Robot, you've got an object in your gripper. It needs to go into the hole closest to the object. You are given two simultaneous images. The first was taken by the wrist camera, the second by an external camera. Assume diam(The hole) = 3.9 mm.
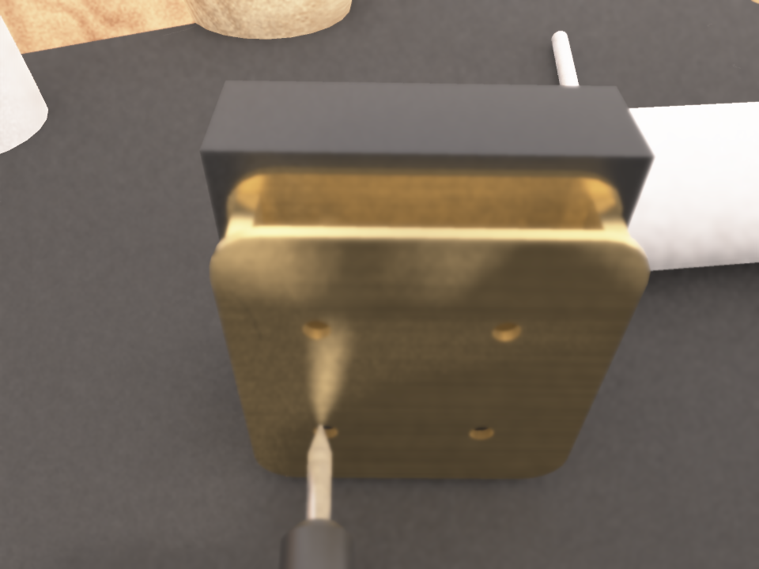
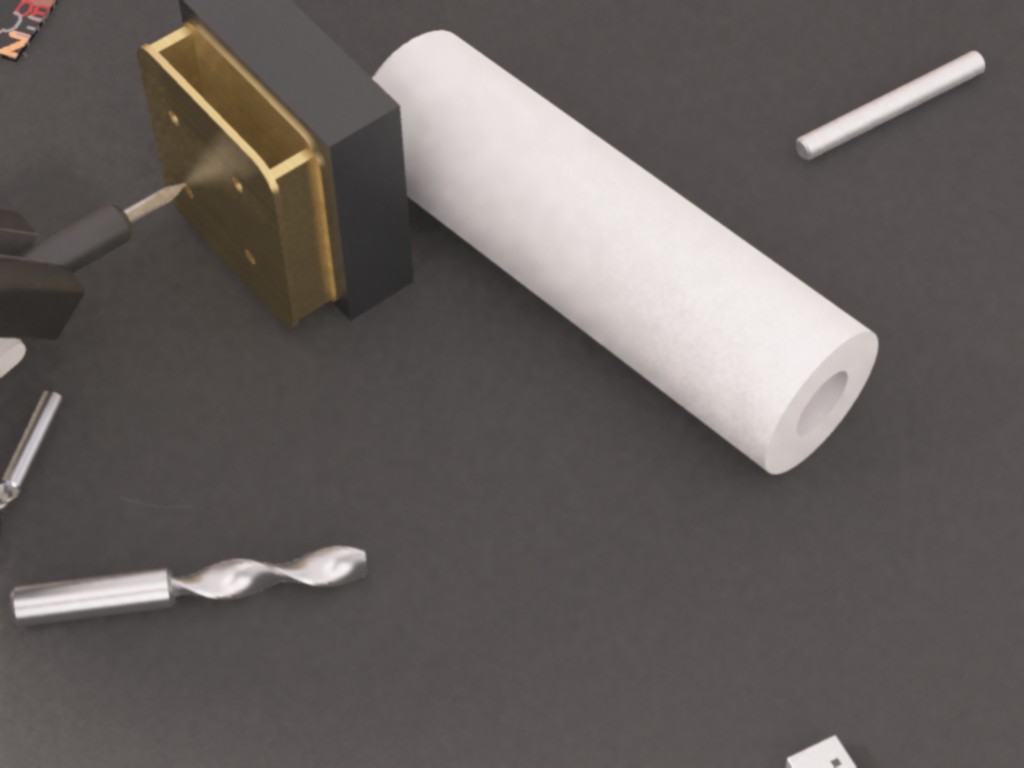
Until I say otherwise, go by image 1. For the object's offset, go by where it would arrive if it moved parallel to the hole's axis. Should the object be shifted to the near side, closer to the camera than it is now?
No
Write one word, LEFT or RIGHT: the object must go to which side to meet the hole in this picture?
RIGHT
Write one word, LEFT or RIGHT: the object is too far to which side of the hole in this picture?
LEFT
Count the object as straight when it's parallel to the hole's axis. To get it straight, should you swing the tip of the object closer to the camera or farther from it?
closer
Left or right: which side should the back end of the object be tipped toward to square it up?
Left
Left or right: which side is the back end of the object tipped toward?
Right
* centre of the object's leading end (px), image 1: (320, 426)
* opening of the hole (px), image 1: (325, 432)
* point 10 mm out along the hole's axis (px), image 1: (321, 487)
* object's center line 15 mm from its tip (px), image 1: (318, 509)
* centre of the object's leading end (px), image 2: (185, 184)
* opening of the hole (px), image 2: (188, 191)
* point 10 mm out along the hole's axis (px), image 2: (154, 210)
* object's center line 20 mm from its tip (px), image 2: (117, 222)
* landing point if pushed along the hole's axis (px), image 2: (185, 183)
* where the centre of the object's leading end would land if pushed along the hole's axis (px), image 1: (320, 425)
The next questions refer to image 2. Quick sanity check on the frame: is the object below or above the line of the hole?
Above
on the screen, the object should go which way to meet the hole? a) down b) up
a
